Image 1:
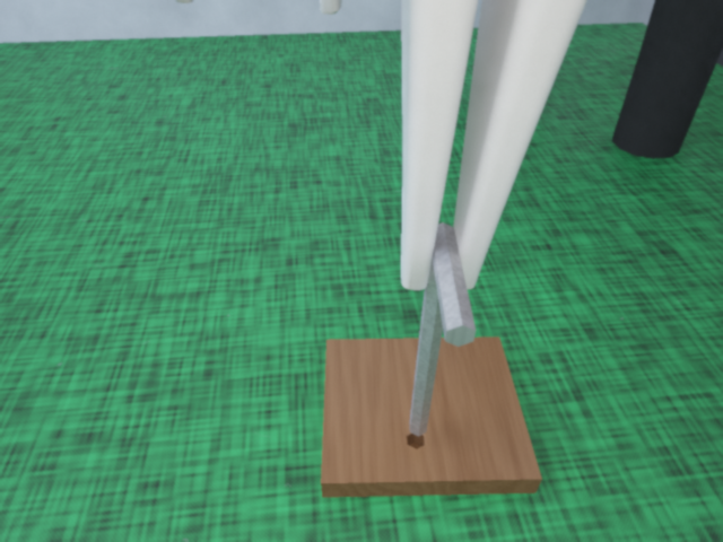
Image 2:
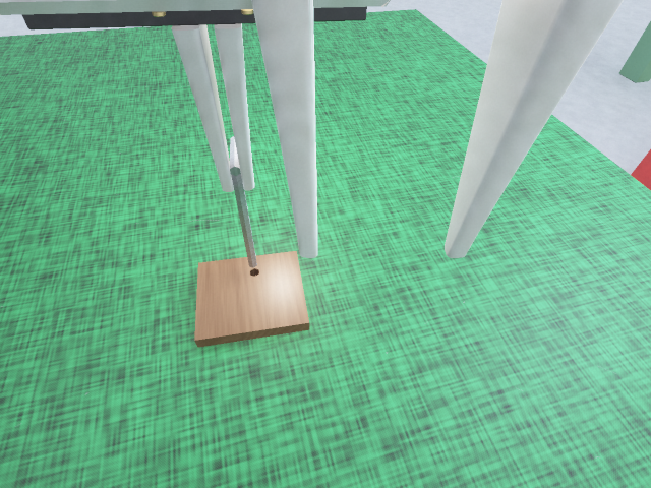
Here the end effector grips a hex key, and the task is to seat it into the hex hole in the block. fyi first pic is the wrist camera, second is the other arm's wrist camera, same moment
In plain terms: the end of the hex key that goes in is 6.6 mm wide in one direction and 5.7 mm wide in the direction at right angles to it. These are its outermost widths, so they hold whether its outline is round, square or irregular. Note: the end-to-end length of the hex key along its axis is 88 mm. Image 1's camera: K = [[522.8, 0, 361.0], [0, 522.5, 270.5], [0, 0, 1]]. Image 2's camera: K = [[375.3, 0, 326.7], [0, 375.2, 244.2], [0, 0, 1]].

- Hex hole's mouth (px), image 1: [416, 439]
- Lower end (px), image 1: [417, 428]
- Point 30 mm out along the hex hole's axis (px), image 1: [422, 388]
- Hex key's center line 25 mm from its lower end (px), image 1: [423, 386]
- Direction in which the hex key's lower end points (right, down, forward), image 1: [0.00, 0.74, 0.68]
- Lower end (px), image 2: [253, 265]
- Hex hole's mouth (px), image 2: [254, 272]
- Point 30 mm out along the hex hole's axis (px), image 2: [249, 245]
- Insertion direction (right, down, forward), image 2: [-0.03, 0.66, 0.75]
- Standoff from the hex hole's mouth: 8.0 mm
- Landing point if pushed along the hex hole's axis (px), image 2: [254, 271]
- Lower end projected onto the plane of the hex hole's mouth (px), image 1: [416, 441]
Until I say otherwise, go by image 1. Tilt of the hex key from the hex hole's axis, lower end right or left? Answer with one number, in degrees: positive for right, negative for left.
-0.4
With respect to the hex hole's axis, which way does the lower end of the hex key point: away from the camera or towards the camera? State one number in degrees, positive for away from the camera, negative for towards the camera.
2.2
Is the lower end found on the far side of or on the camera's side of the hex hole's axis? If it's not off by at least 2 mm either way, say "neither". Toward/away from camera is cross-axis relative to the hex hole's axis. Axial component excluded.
neither
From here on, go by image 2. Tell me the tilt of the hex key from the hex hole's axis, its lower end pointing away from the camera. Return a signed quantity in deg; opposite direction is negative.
-2.3
